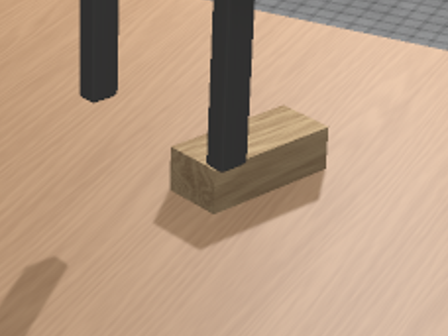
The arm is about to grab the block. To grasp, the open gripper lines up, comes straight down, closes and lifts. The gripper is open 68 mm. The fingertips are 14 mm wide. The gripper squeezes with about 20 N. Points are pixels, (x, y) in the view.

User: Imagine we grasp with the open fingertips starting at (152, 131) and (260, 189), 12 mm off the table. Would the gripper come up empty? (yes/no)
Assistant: no
